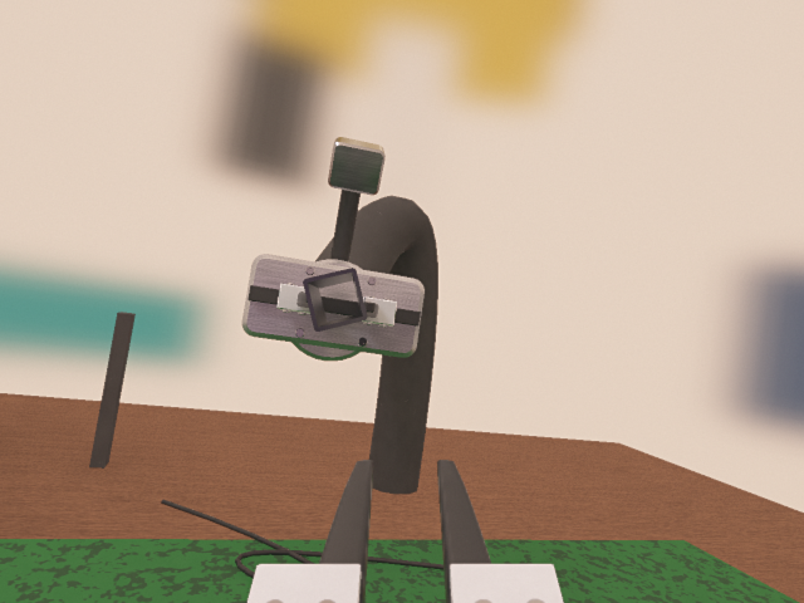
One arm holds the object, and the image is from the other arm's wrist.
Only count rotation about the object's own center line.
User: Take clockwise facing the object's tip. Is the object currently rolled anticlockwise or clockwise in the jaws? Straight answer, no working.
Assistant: Anticlockwise
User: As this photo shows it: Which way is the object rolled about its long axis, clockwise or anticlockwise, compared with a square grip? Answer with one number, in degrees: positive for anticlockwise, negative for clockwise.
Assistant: 22
